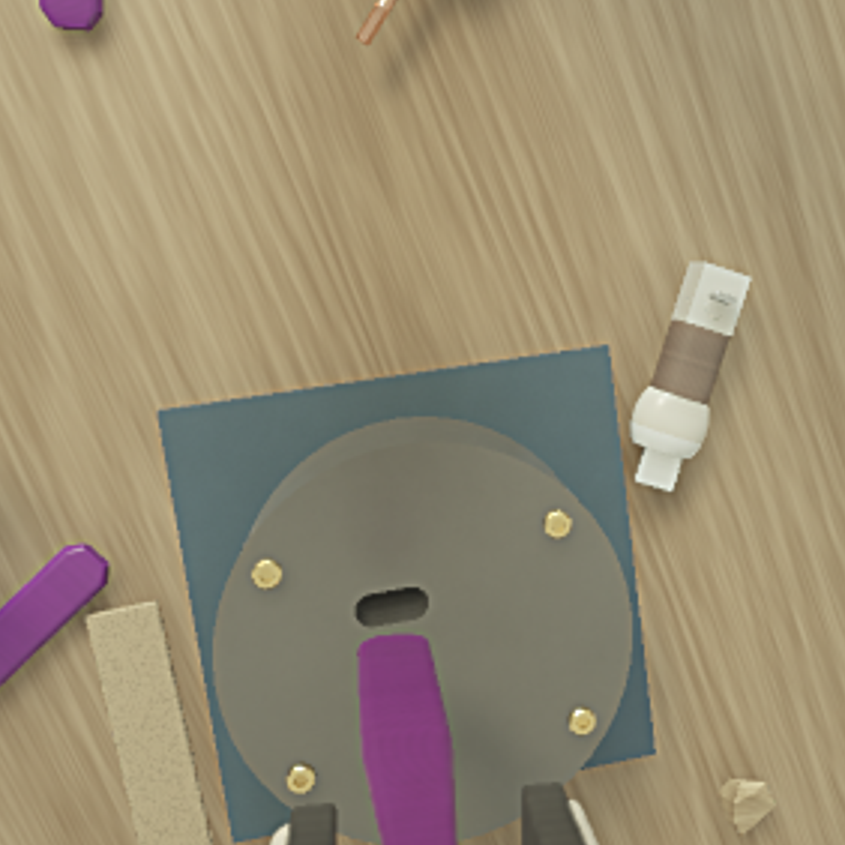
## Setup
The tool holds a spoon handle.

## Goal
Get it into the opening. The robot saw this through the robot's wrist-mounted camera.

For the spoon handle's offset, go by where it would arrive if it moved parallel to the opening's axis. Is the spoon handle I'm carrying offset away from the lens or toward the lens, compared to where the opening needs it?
It's offset toward the lens.
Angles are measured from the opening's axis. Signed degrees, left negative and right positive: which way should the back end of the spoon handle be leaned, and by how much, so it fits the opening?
-2.0°
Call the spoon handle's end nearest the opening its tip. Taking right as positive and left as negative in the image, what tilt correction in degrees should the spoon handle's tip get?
2.0°
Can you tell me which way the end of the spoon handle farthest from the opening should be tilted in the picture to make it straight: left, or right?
Left
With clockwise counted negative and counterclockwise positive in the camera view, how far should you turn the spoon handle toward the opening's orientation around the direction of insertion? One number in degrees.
+7.1°
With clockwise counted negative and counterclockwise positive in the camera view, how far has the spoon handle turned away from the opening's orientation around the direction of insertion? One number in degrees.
-7.1°
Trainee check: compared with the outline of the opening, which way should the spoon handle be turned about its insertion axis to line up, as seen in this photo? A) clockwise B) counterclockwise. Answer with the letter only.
B
